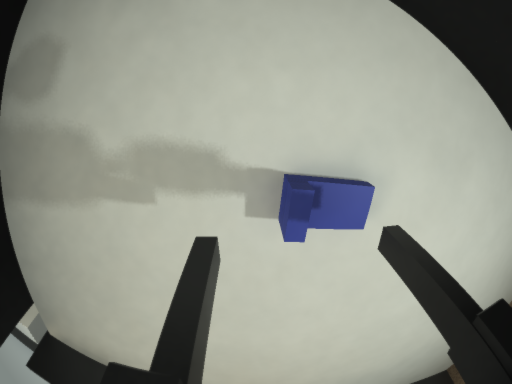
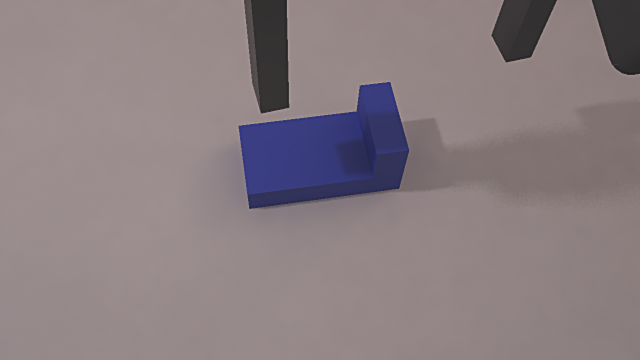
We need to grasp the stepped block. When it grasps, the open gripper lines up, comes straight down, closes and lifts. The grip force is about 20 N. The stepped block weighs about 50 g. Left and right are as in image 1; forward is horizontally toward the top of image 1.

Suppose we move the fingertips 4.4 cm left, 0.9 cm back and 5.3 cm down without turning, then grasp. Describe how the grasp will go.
A finger hits the stepped block on the way in.

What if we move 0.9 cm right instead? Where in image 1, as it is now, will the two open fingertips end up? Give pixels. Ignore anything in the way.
[235, 248] and [391, 236]

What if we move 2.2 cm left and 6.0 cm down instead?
[201, 205] and [321, 201]

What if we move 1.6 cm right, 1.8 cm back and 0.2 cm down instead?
[248, 271] and [390, 256]

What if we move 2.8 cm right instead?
[270, 247] and [412, 233]

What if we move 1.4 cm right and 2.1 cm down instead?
[245, 229] and [382, 221]

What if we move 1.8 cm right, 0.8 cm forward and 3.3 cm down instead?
[251, 210] and [380, 204]

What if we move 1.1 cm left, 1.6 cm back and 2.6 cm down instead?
[209, 245] and [345, 239]

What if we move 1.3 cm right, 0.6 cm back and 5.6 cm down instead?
[244, 213] and [358, 208]
